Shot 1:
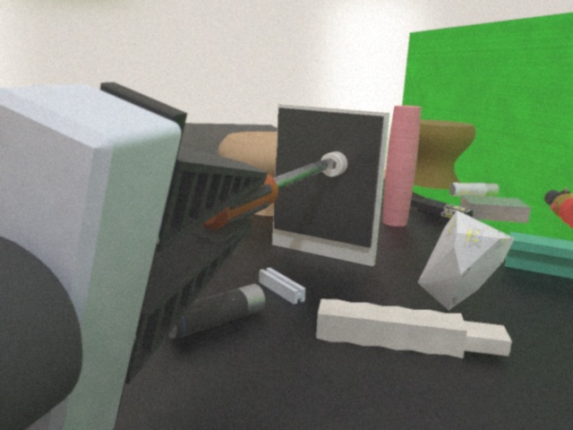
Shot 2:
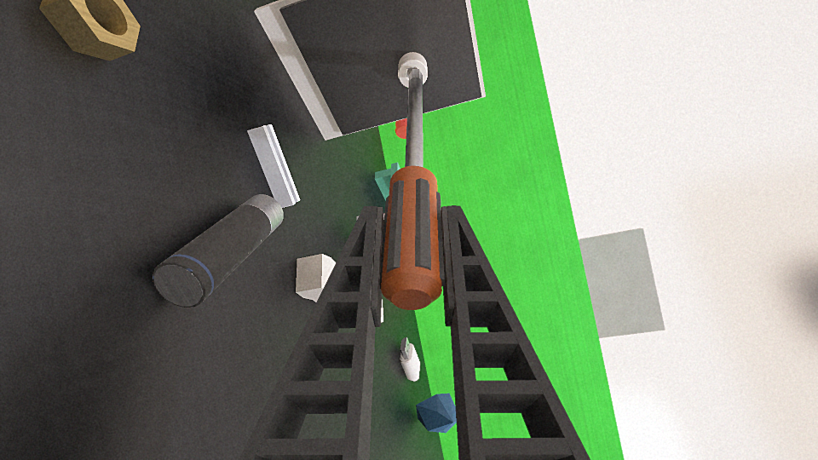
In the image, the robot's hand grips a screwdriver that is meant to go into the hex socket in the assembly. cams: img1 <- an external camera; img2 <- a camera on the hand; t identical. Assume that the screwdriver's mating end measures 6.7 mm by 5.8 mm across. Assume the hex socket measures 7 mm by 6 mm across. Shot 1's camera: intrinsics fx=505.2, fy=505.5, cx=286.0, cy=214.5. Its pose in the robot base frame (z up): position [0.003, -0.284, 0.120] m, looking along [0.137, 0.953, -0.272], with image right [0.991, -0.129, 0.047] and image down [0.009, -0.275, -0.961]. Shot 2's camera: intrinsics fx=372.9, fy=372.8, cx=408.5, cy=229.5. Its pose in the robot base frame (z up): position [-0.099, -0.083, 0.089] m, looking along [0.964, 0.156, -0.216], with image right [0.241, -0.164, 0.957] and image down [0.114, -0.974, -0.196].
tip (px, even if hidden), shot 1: (329, 162)
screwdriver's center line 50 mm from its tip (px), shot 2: (414, 131)
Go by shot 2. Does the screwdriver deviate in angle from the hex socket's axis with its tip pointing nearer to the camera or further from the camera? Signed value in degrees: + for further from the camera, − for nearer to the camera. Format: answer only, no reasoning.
0
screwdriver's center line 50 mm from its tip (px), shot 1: (293, 177)
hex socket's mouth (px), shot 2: (412, 74)
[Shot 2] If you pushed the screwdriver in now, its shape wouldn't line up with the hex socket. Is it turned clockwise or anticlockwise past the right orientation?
It's turned clockwise past it.
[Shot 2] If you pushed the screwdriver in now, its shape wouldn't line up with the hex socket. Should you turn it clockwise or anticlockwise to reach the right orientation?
Turn it anticlockwise.
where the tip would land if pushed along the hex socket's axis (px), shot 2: (415, 72)
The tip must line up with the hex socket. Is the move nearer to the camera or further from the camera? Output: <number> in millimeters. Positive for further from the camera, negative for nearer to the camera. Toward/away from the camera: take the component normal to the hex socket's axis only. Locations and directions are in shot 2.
1.0
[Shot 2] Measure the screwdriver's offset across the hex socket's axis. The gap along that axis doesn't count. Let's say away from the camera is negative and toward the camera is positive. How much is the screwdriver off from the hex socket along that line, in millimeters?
+1.0 mm
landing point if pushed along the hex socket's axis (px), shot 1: (330, 162)
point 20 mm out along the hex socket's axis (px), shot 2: (412, 94)
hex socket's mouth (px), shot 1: (330, 165)
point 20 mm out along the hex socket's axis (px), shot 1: (318, 169)
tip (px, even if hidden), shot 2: (415, 74)
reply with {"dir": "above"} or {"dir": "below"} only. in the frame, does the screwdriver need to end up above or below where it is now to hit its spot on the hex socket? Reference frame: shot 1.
{"dir": "below"}
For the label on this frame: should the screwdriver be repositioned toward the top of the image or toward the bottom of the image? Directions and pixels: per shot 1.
Bottom
